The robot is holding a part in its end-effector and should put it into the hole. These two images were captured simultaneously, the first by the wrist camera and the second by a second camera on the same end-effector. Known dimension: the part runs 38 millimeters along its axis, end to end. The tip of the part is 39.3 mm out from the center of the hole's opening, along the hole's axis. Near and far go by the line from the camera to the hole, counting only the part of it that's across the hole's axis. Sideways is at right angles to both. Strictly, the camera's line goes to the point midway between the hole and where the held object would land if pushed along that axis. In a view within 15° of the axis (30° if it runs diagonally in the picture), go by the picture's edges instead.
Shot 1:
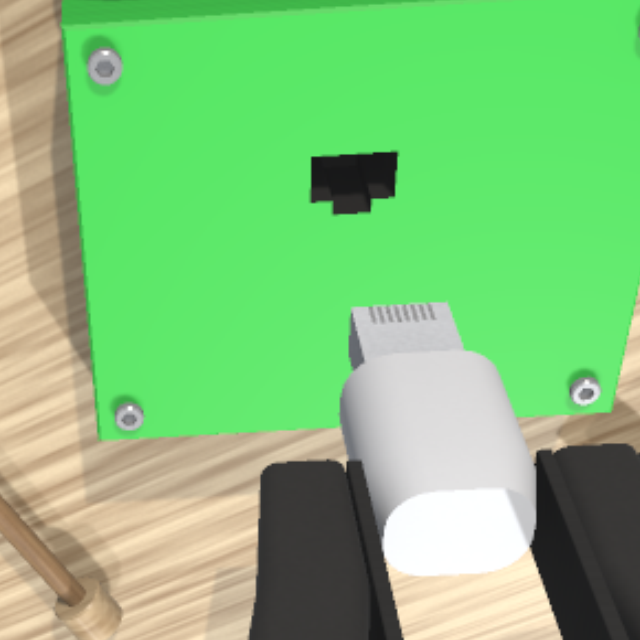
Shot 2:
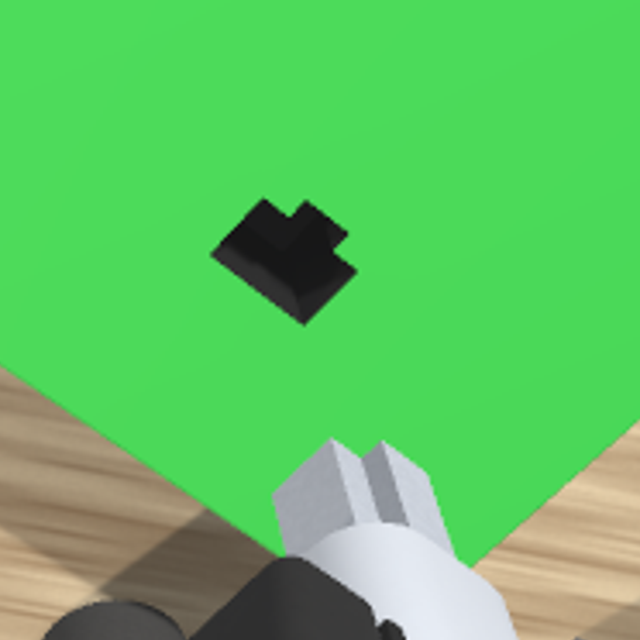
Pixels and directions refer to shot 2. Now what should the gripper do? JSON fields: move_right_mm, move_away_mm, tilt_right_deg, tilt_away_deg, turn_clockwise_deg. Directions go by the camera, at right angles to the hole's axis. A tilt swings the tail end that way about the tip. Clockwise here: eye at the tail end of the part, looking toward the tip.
{"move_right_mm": 0.0, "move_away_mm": -0.3, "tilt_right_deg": 0, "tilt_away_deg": 0, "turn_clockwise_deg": 0}
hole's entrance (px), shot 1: (353, 177)
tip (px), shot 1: (396, 326)
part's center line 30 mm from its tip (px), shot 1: (443, 482)
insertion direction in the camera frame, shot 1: [-0.01, -0.66, 0.75]
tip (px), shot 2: (353, 501)
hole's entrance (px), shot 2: (283, 263)
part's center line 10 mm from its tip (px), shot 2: (374, 575)
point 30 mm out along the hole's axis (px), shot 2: (334, 436)
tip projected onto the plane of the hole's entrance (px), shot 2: (284, 265)
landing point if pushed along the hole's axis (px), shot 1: (352, 176)
